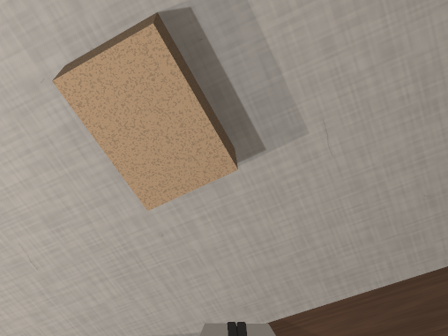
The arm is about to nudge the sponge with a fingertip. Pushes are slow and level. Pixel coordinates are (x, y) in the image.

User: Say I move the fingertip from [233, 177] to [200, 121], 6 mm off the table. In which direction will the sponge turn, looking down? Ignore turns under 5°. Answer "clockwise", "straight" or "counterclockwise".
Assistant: counterclockwise
